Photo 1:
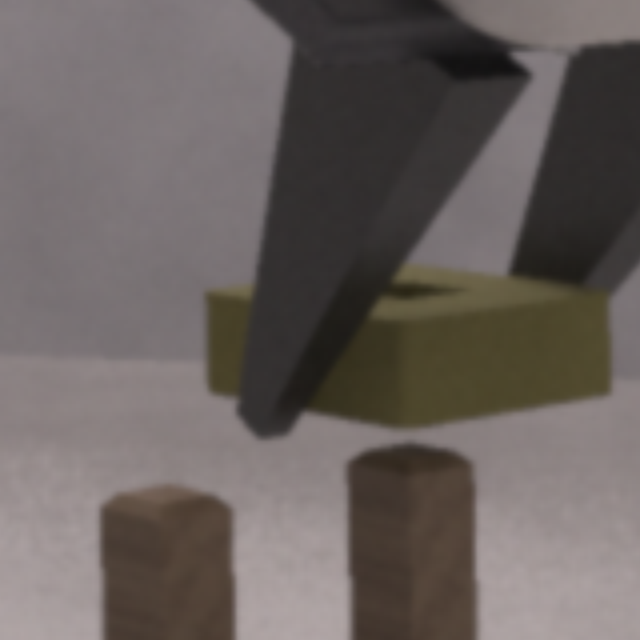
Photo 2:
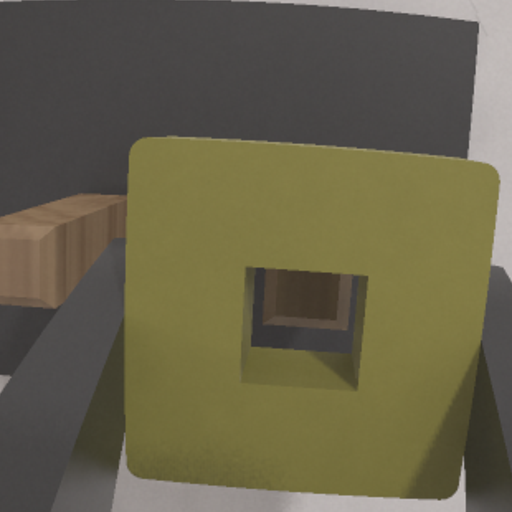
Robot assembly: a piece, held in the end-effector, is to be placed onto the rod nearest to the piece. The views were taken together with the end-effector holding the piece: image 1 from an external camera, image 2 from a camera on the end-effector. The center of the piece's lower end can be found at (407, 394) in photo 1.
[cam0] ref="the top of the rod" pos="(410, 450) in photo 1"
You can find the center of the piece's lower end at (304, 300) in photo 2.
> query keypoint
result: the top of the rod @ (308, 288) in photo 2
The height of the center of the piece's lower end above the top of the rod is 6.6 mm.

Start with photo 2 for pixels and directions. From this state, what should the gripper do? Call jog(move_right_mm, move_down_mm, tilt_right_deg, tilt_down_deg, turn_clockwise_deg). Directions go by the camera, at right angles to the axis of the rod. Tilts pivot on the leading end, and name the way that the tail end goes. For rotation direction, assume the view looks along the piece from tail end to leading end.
jog(0.2, 0.0, 0, 0, 0)
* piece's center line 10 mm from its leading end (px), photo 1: (405, 308)
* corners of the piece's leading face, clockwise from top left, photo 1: (201, 393), (410, 360), (618, 395), (404, 432)
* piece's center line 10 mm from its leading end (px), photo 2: (303, 324)
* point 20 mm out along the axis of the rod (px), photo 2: (305, 334)
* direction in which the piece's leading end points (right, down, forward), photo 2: [-0.01, -0.25, 0.97]
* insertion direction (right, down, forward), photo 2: [-0.01, -0.25, 0.97]
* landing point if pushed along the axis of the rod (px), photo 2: (305, 288)
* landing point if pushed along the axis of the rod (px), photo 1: (408, 450)
